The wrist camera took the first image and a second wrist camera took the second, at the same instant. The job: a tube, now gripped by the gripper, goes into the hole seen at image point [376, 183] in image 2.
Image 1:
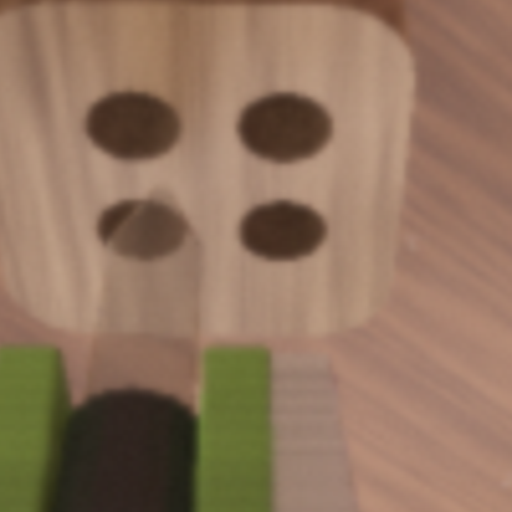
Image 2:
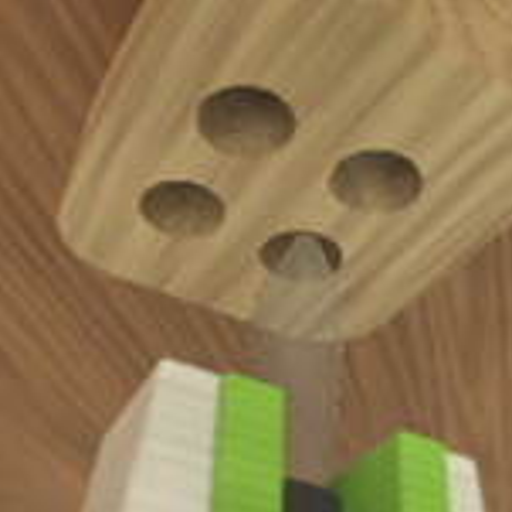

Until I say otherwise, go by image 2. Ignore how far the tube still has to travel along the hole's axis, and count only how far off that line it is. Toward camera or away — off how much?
5.9 mm away from the camera.
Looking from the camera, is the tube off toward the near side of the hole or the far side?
Far side
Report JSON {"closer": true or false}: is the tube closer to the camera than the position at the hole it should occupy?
{"closer": false}
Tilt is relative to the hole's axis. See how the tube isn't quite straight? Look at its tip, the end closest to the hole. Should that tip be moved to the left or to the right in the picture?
Left
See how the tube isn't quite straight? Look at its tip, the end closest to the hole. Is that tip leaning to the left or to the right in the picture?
Right
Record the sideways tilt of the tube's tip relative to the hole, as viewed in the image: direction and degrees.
Right, 2.2°
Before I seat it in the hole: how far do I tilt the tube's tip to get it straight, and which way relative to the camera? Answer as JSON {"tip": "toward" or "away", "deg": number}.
{"tip": "away", "deg": 3.5}
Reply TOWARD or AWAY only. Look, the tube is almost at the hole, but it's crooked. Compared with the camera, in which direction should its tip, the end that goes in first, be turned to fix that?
AWAY
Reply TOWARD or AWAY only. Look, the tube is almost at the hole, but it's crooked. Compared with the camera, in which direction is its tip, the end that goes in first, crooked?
TOWARD
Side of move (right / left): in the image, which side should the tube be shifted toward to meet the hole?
Right
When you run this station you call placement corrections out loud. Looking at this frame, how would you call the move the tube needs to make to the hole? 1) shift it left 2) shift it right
2
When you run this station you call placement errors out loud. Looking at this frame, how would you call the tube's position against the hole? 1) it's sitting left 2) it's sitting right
1
